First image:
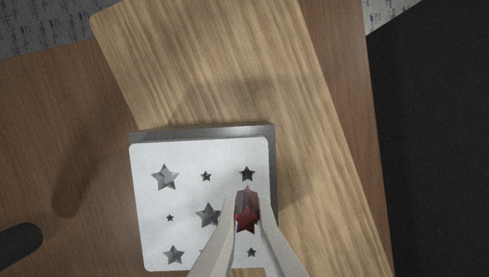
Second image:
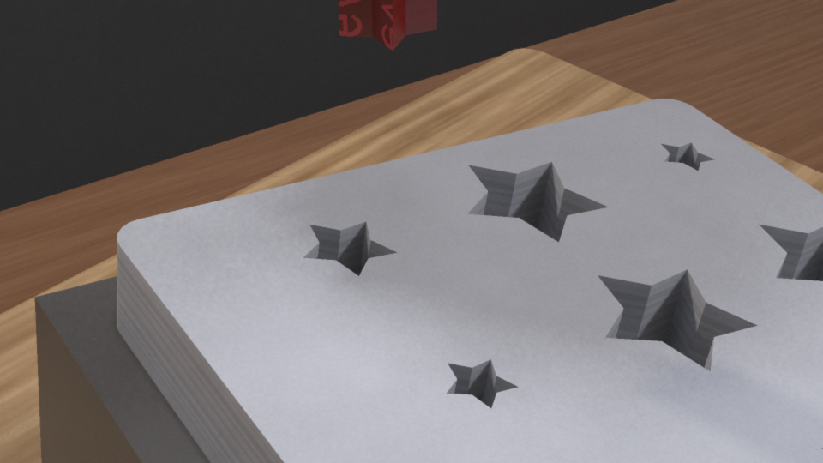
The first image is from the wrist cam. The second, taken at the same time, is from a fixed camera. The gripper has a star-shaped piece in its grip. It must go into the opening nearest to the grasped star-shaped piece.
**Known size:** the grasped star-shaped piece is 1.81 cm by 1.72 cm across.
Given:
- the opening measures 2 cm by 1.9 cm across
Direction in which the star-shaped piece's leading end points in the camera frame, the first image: [0.02, 0.01, 1.00]
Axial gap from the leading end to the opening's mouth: 49.7 mm

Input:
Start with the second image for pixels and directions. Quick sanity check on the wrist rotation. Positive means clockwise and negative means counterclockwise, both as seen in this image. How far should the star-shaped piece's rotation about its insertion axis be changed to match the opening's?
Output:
-8°

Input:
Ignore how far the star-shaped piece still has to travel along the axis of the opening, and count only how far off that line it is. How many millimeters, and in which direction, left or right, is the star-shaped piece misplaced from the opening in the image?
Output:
2.4 mm, right
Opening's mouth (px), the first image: x=247, y=174
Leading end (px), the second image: x=386, y=24
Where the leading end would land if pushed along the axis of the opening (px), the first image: x=247, y=177
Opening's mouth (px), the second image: x=347, y=246
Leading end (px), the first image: x=247, y=194

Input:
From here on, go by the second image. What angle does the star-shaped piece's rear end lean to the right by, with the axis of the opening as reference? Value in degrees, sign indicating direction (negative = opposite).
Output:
-7
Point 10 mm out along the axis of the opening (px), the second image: x=352, y=205
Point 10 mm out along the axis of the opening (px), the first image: x=246, y=177
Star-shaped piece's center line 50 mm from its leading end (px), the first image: x=246, y=215
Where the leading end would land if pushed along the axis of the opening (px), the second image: x=359, y=242

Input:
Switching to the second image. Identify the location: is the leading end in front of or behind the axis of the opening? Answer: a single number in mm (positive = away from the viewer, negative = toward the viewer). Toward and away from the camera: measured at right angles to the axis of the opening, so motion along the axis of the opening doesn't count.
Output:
+1.8

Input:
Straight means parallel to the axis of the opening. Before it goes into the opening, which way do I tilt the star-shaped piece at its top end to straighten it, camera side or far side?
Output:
Far side

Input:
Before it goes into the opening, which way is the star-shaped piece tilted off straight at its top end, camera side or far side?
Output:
Camera side
